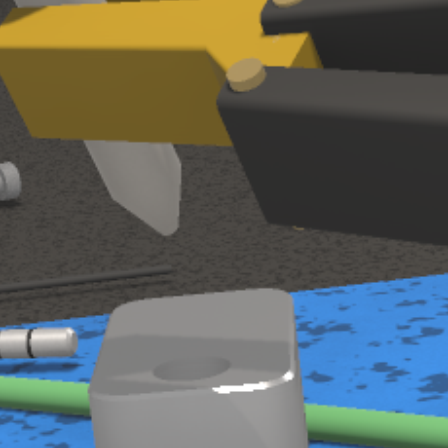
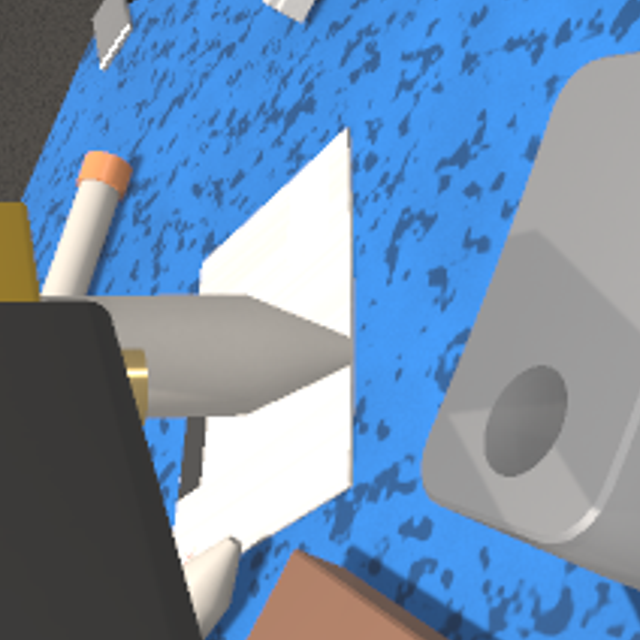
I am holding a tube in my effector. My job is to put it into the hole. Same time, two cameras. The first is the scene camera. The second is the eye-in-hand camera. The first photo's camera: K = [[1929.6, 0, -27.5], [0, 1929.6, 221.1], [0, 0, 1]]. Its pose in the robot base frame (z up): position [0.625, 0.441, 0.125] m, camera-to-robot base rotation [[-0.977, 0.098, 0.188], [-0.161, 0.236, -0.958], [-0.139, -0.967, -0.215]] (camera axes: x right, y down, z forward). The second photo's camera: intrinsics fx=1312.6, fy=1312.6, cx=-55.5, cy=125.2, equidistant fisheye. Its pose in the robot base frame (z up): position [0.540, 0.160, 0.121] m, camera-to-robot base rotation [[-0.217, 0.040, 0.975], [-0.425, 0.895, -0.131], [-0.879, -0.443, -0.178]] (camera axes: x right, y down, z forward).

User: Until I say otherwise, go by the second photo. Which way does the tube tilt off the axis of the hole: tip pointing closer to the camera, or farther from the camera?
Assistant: closer
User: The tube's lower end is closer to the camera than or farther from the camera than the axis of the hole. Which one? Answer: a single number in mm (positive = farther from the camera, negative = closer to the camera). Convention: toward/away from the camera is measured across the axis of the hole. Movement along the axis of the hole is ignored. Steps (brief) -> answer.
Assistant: The second photo: tip at (348, 351), hole at (524, 420)
The first photo: tip at (169, 228), hole at (191, 368)
Let g be the gap along the axis, d the offset away from the second photo's camera, and s the offset downward in the second photo
s ≈ 1.7 mm
In the second photo it looks 18.8 mm out along the axis: 0.78 g + 0.62 d = 18.8
In the first photo it looks -0.9 mm across the axis (right is positive): -0.98 d - 0.21 s = -0.9
Solving: g = 23.7 mm, d = 0.6 mm
Answer: +0.6
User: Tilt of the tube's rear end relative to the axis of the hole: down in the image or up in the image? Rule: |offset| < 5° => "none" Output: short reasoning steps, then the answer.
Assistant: Tip at (348, 351)
10 mm back along its center line: (250, 354)
If it were straight, that would be at (268, 311)
The difference has a component of 46.9 px down in the image
At about 10.45 px/mm, that's 46.9 / 10.45 = 4.5 mm
Its rear end leans asin(4.5 / 10) = 27° that way, so its tip points up in the image
Answer: down
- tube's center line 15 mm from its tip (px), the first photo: (135, 157)
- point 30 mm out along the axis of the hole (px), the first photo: (169, 186)
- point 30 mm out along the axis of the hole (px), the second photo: (307, 311)
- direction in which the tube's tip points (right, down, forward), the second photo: [1.00, 0.00, 0.00]
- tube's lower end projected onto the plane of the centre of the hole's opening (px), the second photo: (514, 433)
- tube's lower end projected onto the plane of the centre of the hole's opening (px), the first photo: (186, 371)
